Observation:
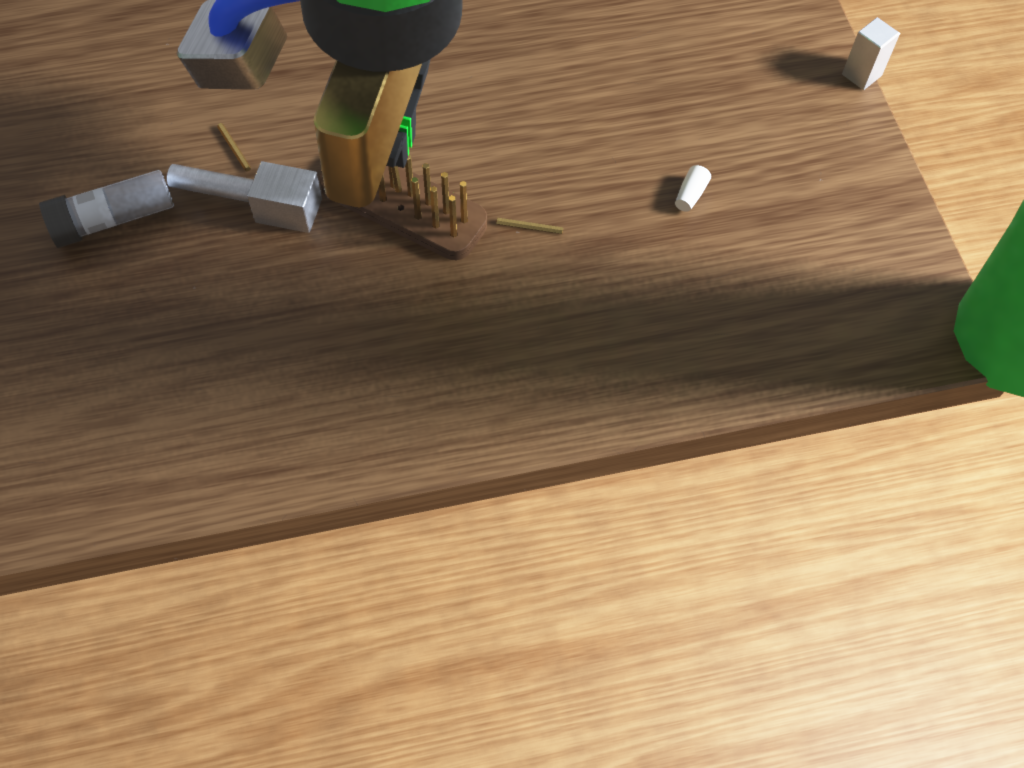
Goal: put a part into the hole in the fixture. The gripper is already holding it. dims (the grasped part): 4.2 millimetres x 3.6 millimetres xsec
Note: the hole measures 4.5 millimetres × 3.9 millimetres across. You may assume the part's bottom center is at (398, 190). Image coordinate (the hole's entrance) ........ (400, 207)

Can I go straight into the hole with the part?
No. Swing the part's tail end 3° right and 8° to the near side, pivoting on its bottom. Roll it 16° clockwise, as seen from its tail end. Then guide it straight in.
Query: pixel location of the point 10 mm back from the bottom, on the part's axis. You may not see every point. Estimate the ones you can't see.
(396, 177)
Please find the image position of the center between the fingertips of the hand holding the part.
(391, 146)
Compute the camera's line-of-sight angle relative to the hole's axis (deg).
37
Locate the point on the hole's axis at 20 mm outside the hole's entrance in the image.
(398, 186)
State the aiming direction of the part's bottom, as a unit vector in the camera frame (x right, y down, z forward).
[0.06, 0.57, 0.82]
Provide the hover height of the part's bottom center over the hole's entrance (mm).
16
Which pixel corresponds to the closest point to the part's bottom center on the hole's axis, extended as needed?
(398, 190)
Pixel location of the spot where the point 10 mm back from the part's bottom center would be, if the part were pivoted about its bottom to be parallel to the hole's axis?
(397, 179)
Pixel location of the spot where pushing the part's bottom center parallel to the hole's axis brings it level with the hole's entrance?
(400, 207)
